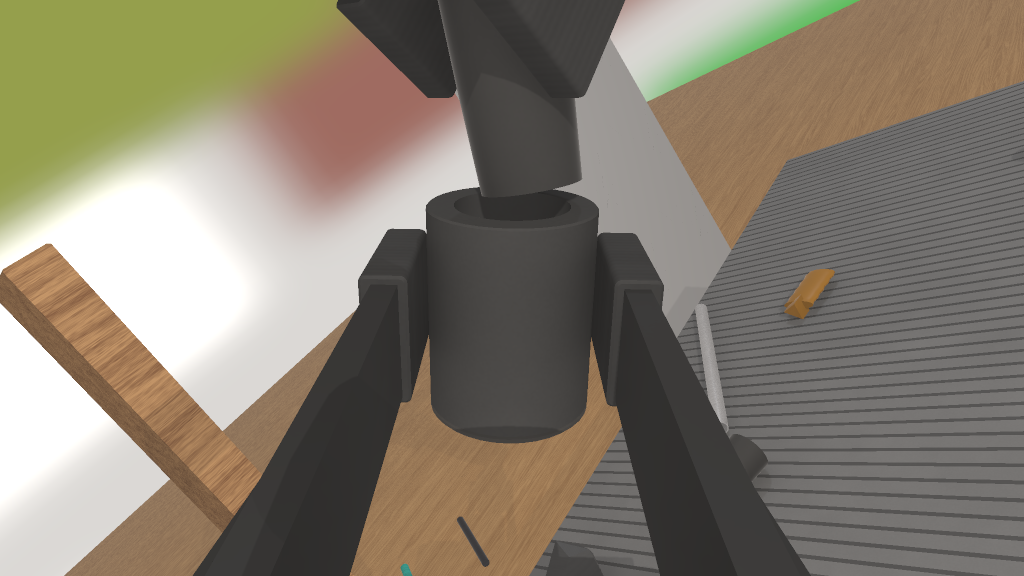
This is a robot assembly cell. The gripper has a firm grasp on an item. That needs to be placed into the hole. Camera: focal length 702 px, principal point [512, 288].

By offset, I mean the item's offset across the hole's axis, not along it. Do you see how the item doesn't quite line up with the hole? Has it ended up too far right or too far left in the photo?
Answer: It's ended up too far right.

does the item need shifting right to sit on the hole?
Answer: no

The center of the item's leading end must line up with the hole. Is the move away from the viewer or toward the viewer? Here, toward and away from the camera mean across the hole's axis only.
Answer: toward

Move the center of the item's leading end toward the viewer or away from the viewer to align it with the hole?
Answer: toward

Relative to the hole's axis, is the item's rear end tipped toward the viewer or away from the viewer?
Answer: away

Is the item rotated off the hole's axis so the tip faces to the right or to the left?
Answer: right

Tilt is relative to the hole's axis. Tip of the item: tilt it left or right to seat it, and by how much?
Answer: Left by 10.7°
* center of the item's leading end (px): [531, 186]
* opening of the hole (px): [512, 204]
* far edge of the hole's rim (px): [513, 191]
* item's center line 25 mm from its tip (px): [512, 64]
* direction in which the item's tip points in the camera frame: [0.17, 0.95, 0.26]
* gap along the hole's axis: 2.9 mm
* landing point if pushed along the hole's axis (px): [531, 199]
